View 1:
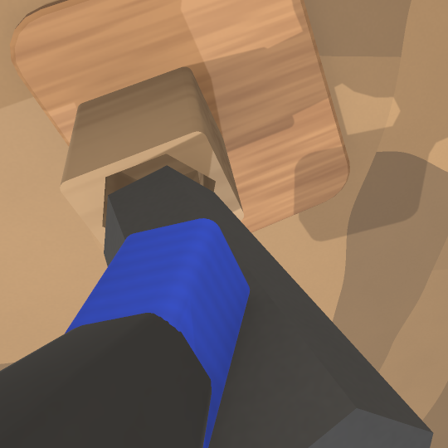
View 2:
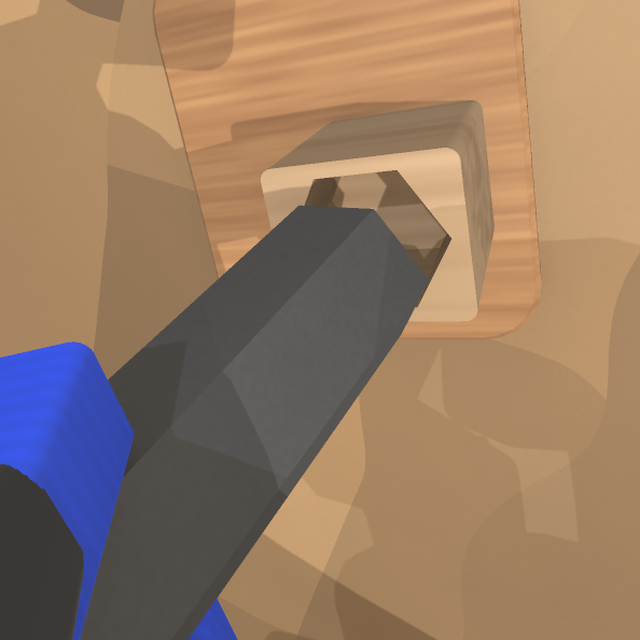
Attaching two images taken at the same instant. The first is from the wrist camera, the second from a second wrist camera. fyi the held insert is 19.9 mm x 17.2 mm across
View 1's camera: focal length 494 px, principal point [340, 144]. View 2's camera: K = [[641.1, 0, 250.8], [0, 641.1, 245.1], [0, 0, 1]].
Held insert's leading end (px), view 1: [161, 221]
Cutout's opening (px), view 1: [159, 203]
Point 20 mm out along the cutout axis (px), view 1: [164, 284]
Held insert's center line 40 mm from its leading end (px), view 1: [247, 371]
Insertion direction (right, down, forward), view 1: [-0.33, -0.50, 0.80]
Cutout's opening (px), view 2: [365, 243]
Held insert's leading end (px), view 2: [350, 270]
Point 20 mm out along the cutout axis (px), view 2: [318, 318]
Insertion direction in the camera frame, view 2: [0.39, -0.38, 0.84]
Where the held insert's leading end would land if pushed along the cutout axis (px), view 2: [363, 250]
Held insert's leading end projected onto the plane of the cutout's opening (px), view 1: [160, 199]
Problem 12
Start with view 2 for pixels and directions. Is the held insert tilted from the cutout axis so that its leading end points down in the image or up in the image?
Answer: Up
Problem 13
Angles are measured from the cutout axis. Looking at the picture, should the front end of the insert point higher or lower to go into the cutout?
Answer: lower
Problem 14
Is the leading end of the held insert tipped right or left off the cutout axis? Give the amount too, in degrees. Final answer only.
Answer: Right, 12.7°
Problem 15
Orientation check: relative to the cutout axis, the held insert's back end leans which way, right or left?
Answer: Left
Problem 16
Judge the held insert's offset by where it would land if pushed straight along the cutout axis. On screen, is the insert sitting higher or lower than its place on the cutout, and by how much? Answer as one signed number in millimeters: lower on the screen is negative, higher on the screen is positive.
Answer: -0.9 mm
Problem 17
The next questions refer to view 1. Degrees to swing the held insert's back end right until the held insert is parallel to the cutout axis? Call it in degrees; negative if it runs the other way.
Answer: -10.7
